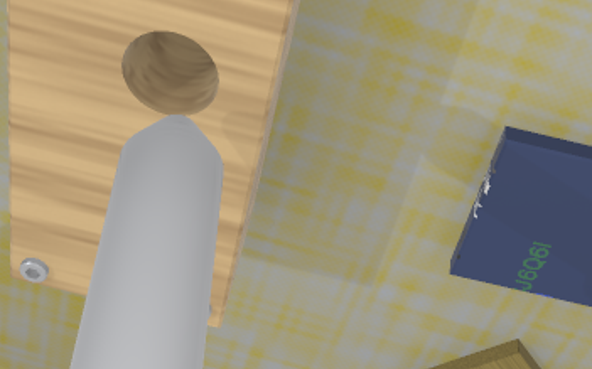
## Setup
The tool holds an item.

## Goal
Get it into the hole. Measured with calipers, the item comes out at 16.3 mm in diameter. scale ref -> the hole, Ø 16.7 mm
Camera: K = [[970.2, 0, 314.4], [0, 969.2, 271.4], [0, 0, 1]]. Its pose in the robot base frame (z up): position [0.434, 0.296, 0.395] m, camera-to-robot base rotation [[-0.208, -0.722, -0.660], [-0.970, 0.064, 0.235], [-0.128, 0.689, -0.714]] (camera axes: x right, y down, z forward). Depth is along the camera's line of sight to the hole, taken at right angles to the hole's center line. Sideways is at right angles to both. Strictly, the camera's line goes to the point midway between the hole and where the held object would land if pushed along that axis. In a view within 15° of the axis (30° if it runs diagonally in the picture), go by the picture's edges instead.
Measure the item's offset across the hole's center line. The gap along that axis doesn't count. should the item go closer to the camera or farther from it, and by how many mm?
closer to the camera, 2.2 mm
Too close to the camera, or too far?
Too far.
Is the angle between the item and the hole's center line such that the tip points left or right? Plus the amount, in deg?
Left, 7°
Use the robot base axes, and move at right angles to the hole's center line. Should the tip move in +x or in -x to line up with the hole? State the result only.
+x
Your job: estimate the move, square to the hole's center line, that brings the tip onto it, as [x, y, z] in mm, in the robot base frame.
[4.4, 2.4, 0.0]
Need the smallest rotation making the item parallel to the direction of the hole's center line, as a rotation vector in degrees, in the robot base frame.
[-7, 2, 0]
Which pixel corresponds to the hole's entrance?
[170, 75]
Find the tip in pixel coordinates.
[177, 130]
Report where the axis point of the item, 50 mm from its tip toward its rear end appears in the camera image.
[137, 365]
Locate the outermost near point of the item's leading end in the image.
[184, 115]
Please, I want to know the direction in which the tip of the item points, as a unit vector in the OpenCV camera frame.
[0.00, -0.70, 0.72]
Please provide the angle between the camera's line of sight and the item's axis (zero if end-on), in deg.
37°
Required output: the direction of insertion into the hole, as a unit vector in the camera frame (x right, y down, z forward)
[0.13, -0.69, 0.71]
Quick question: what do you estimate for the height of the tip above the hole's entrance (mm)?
10.2 mm
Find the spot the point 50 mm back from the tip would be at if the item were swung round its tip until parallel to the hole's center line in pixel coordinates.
[87, 361]
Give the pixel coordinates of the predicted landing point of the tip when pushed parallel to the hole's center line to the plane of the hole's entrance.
[191, 95]
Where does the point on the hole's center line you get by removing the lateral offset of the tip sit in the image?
[155, 109]
